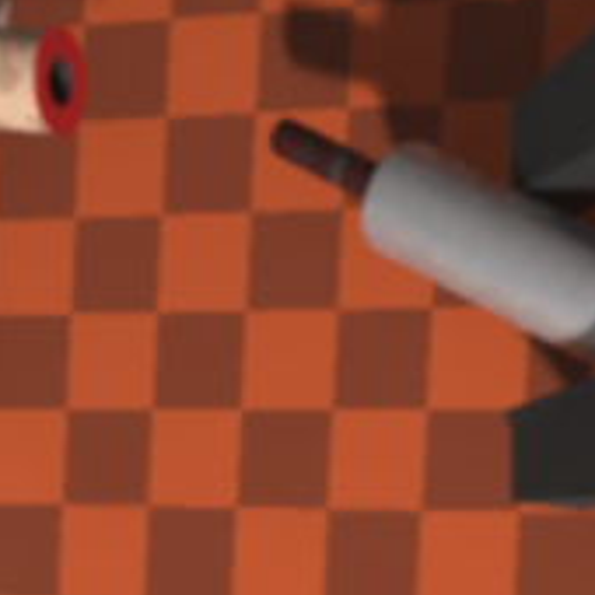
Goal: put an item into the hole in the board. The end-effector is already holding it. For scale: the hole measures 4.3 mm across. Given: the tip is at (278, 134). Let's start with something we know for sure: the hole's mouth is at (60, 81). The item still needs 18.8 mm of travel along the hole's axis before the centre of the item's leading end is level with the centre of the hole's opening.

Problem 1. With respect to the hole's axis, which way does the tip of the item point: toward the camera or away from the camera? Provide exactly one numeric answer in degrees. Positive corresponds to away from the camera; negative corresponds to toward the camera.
14
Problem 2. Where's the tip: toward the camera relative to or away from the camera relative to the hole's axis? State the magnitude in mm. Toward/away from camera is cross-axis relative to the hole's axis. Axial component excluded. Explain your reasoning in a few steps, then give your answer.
Tip at (278, 134), hole at (60, 81)
Gap along the axis ≈ 18.8 mm
Pushed straight in, it lands at (91, 118)
Its miss has a component of 31.1 px away from the camera
Scale that way ≈ 5.76 px/mm
Offset = 31.1 / 5.76 = 5.4 mm
Final answer: Away, 5.4 mm
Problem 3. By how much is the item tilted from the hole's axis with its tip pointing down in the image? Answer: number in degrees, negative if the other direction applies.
-17
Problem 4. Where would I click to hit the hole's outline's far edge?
(72, 83)
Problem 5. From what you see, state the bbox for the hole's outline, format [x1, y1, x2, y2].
[47, 55, 72, 108]
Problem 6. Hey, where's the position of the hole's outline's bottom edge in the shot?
(60, 108)
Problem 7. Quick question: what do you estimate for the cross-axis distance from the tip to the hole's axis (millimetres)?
6.1 mm
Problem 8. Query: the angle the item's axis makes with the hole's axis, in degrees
22°
